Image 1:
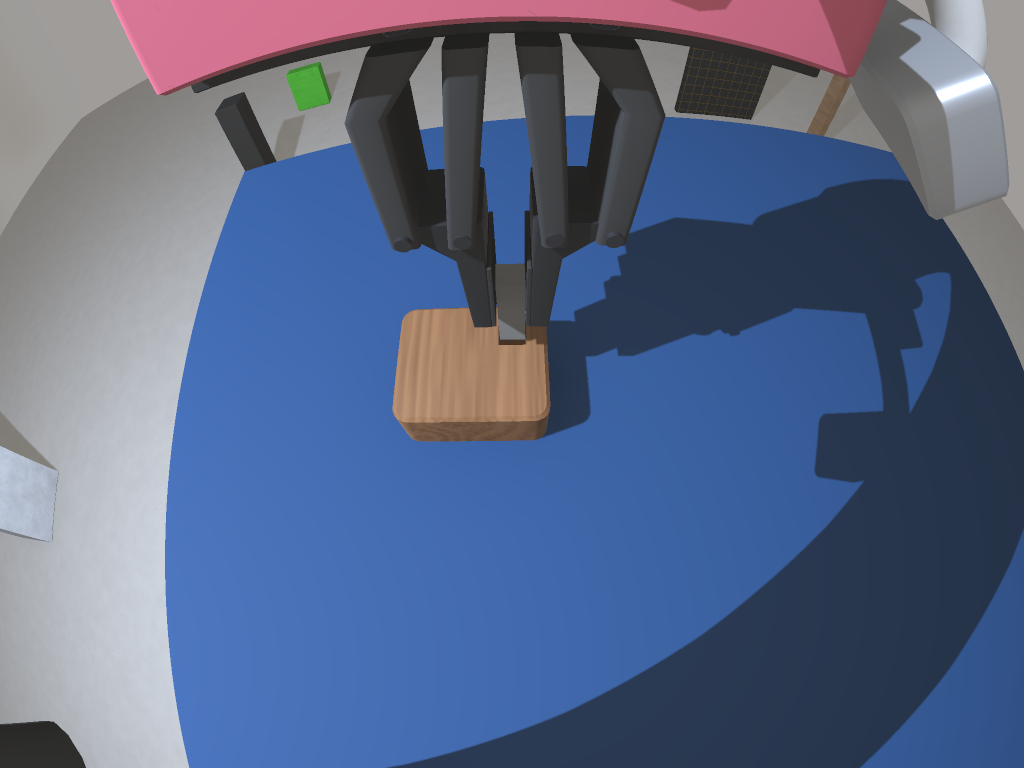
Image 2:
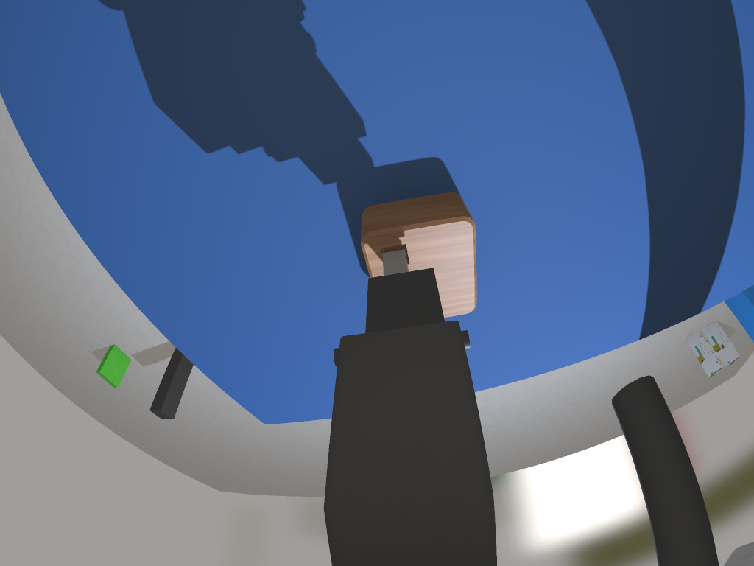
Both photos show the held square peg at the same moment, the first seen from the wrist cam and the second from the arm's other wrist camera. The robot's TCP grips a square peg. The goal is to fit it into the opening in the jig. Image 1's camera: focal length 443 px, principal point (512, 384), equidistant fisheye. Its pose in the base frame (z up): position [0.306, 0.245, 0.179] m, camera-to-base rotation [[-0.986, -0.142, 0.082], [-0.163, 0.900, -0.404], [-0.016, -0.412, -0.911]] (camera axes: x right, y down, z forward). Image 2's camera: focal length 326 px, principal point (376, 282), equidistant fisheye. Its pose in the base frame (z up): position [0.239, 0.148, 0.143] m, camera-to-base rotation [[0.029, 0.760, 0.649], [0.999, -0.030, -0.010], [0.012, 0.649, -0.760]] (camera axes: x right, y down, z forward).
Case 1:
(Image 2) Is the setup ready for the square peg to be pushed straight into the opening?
Yes. It's lined up and straight, so guide it straight in.
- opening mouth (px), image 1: (512, 332)
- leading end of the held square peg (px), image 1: (512, 328)
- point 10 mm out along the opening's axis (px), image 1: (512, 319)
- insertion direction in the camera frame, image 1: [0.02, 0.41, 0.91]
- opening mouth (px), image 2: (395, 256)
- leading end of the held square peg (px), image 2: (395, 260)
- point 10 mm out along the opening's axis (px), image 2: (396, 270)
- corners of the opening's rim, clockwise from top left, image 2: (380, 248), (405, 243), (409, 263), (385, 267)
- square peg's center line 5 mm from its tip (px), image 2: (396, 267)
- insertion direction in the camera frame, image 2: [-0.01, -0.65, 0.76]
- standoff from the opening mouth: 3 mm
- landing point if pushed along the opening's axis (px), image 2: (395, 256)
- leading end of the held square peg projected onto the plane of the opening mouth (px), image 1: (512, 332)
